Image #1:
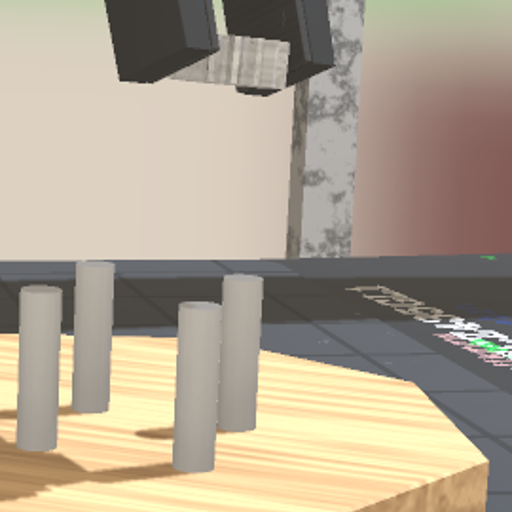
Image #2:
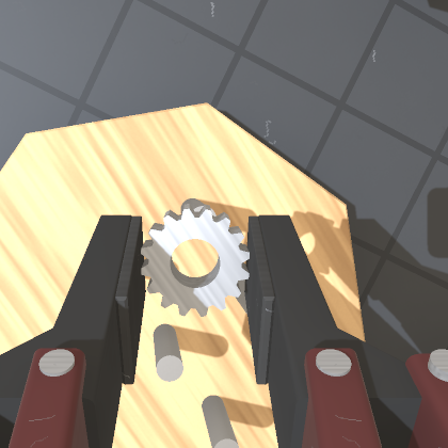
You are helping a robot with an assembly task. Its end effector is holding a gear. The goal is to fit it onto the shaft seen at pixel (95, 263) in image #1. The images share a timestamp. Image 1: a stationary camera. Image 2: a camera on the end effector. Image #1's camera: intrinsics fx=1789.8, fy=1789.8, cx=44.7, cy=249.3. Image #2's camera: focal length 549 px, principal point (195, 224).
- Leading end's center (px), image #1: (226, 83)
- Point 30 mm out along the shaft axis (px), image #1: (100, 126)
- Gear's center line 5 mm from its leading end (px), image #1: (228, 57)
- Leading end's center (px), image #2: (195, 254)
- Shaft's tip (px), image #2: (169, 368)
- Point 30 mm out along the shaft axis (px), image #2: (176, 413)
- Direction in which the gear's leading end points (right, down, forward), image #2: [0.00, -0.15, 0.99]
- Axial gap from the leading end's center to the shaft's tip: 42 mm
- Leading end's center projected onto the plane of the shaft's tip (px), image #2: (180, 229)
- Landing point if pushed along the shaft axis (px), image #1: (216, 299)
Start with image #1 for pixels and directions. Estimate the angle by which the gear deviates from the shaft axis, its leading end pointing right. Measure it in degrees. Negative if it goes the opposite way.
-3.2
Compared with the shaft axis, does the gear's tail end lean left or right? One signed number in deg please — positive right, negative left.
3.2
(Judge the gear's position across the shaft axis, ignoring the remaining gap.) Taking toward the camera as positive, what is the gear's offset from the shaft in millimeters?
35 mm
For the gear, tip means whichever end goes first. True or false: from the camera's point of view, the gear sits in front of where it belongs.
True
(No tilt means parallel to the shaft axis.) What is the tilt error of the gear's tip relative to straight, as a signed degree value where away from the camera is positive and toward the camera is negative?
-5.4°
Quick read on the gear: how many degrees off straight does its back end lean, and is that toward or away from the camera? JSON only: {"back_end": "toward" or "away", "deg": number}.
{"back_end": "away", "deg": 5.4}
